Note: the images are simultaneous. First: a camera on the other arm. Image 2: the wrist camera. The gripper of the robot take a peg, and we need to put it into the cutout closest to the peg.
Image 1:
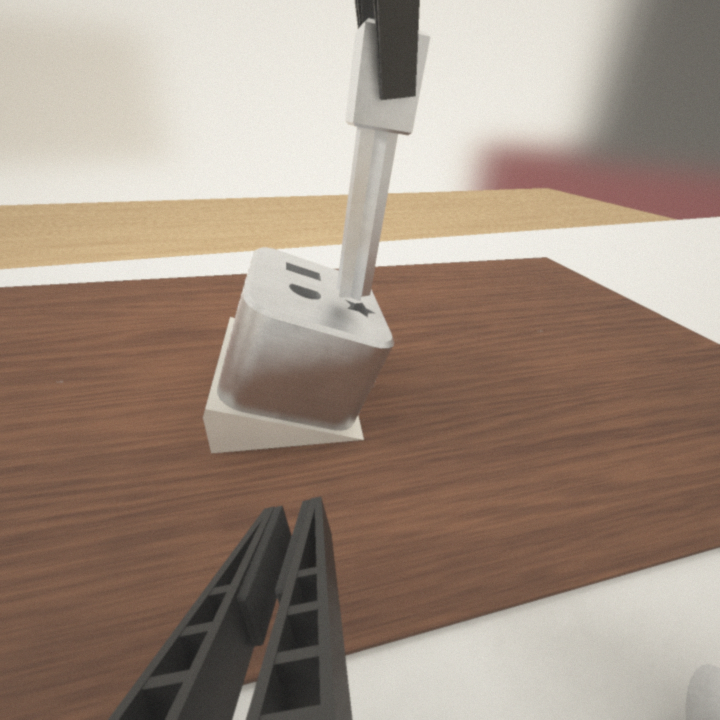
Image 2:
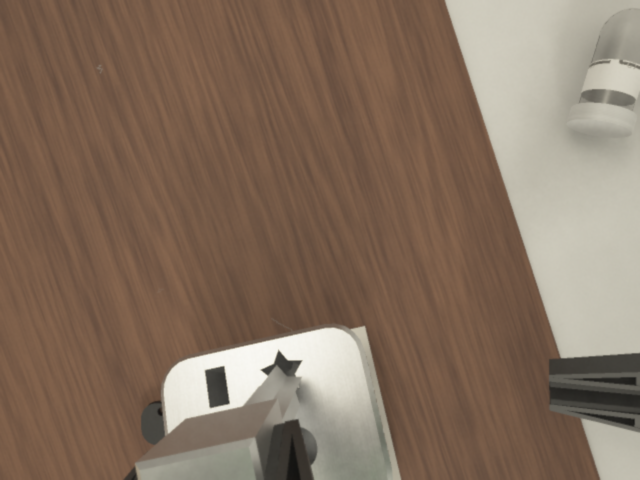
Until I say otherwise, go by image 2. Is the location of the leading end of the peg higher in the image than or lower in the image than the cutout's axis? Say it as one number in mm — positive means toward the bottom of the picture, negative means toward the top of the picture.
5.6

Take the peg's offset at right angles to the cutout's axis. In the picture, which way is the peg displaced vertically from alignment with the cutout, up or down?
Down

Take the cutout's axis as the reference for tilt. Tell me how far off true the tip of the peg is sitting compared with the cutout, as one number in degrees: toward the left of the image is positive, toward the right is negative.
2°

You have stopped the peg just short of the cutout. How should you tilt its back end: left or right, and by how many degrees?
Left, 2°

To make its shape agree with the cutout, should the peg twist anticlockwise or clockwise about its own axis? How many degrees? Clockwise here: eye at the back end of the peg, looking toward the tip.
0°

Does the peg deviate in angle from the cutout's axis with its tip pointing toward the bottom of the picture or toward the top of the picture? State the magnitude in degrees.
14° up

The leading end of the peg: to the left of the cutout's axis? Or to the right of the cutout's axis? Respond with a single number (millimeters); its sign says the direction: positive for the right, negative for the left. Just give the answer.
0.8

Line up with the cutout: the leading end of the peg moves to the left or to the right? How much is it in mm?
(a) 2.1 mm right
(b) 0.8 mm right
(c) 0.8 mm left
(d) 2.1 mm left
c
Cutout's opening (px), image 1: (359, 308)
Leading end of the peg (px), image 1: (352, 293)
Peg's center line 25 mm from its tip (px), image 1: (361, 235)
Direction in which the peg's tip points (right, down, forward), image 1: [-0.15, 0.85, 0.50]
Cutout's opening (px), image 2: (282, 372)
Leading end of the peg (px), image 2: (281, 388)
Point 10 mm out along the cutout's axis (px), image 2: (277, 370)
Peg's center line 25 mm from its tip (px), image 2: (270, 408)
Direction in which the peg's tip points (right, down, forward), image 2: [0.07, 0.06, 1.00]
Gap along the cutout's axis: 5.1 mm
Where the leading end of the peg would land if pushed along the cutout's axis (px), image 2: (284, 389)
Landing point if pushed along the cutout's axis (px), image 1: (347, 304)
